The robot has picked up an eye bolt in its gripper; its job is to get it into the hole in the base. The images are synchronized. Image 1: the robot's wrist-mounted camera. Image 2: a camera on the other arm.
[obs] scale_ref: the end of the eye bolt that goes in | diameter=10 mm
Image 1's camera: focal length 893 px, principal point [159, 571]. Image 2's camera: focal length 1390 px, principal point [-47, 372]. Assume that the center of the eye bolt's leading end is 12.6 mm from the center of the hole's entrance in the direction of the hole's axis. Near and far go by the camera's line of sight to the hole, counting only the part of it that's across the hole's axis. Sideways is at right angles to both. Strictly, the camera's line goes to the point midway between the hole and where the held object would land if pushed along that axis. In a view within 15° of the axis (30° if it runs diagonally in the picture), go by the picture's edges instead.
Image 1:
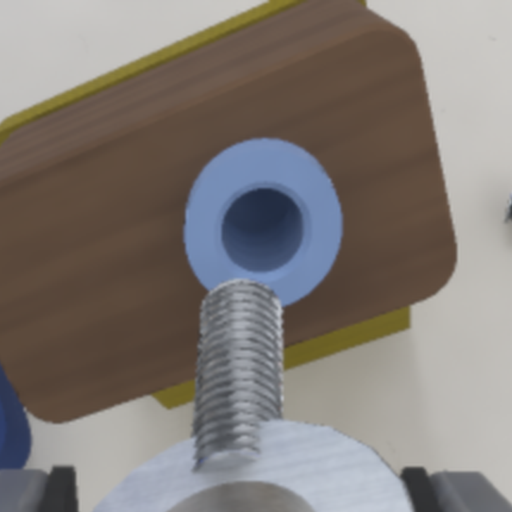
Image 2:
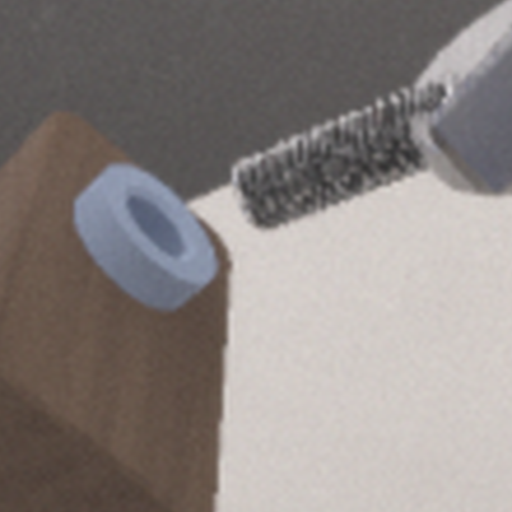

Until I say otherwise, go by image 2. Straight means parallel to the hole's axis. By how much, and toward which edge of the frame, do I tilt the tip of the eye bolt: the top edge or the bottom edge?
19° toward the bottom edge

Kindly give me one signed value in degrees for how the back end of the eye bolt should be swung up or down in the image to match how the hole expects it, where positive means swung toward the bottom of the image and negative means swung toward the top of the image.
-19°

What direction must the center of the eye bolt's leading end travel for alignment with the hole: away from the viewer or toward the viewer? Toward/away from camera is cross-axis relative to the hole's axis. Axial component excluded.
away

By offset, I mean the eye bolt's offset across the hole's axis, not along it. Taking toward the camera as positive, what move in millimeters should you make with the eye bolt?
-3.1 mm

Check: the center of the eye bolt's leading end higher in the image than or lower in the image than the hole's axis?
lower

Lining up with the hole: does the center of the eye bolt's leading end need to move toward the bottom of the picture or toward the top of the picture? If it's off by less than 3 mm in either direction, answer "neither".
up
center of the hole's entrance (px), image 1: [262, 233]
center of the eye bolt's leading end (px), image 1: [241, 310]
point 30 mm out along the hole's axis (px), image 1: [277, 320]
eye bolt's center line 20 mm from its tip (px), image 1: [237, 431]
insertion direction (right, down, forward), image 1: [0.04, -0.59, 0.80]
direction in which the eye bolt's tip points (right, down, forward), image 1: [0.07, -0.82, 0.57]
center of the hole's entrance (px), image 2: [160, 222]
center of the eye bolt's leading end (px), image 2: [251, 197]
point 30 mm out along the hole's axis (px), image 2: [332, 64]
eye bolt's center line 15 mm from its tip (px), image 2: [363, 151]
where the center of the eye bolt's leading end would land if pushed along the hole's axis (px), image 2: [180, 259]
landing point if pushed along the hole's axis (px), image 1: [238, 276]

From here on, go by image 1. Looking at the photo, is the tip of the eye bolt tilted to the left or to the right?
To the right.

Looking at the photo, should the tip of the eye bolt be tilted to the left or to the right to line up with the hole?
To the left.
